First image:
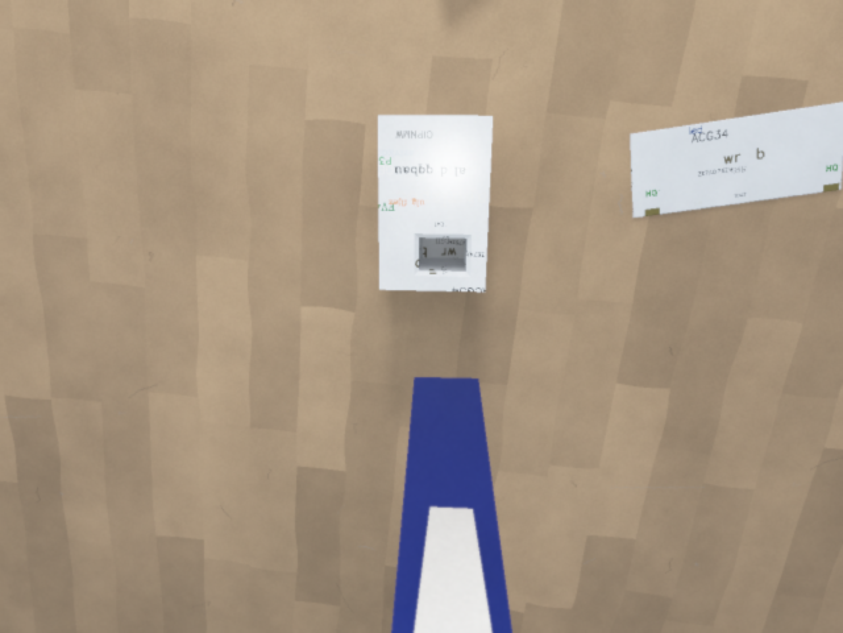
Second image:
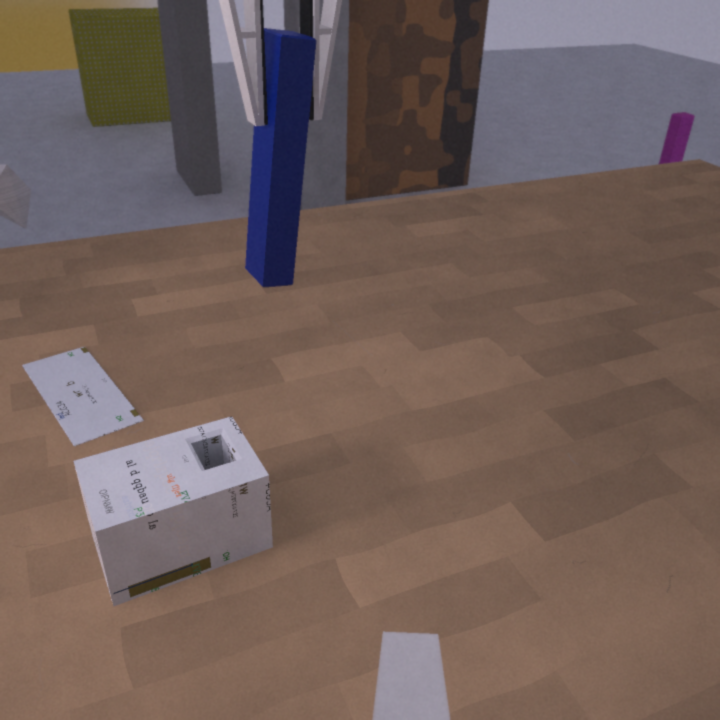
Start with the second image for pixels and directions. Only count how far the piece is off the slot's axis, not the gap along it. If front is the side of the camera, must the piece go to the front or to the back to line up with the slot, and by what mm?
To the front, 10.7 mm.

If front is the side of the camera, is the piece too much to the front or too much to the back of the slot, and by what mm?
Too much to the back, 10.7 mm.

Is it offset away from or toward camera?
Away

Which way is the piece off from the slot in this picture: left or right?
right

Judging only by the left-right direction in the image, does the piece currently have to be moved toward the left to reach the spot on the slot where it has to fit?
Yes

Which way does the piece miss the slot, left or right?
right

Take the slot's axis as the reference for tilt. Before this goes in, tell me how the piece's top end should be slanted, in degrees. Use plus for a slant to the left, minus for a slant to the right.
+7°

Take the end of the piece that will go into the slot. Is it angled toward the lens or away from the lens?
Toward the lens
